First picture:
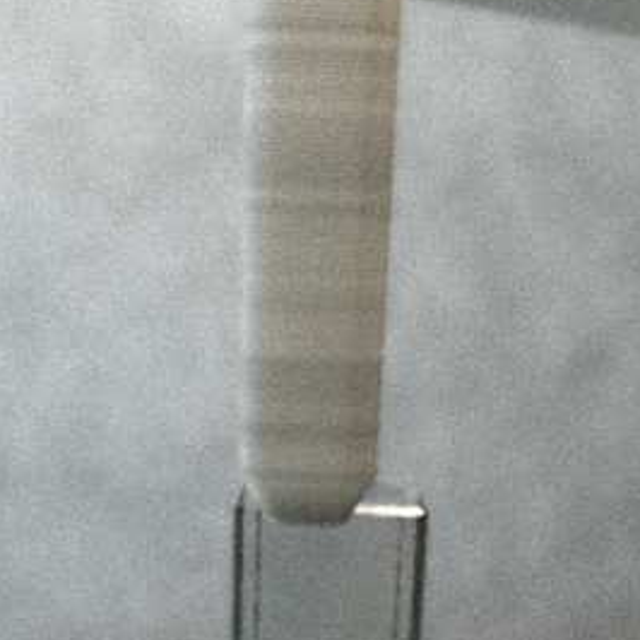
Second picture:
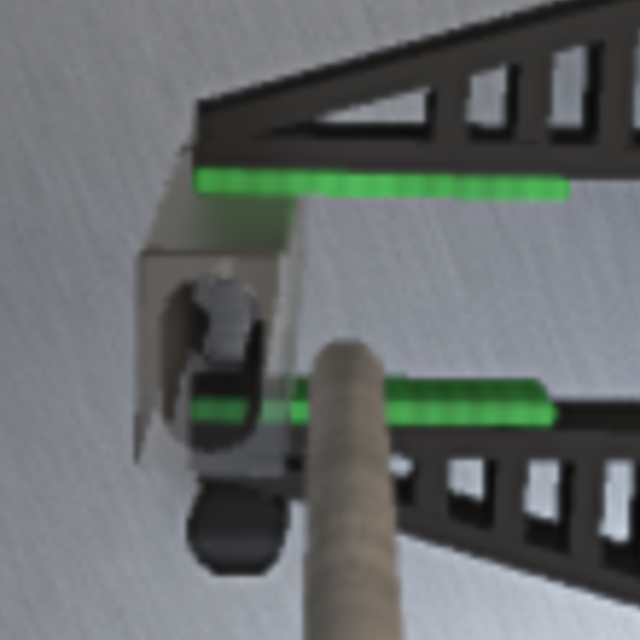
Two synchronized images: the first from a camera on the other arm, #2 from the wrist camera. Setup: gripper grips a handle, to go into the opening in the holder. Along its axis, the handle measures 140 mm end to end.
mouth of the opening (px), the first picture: [331, 489]
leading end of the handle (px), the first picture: [306, 519]
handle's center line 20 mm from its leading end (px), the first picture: [314, 277]
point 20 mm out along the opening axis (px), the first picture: [340, 274]
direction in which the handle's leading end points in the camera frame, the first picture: [-0.04, 0.97, 0.22]
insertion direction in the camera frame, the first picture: [-0.04, 0.98, 0.21]
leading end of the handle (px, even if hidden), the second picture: [344, 397]
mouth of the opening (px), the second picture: [211, 365]
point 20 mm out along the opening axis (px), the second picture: [191, 453]
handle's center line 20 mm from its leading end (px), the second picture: [346, 489]
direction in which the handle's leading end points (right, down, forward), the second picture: [0.01, -0.28, 0.96]
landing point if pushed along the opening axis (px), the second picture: [344, 396]
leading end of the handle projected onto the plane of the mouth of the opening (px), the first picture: [306, 521]
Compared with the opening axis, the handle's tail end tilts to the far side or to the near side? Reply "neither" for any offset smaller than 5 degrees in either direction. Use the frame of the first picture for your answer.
neither
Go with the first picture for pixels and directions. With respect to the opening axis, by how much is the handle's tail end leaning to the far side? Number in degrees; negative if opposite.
-1
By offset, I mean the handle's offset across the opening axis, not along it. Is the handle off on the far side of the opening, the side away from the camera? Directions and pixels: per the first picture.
No
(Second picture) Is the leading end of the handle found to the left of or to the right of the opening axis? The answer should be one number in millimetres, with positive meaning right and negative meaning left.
10.2
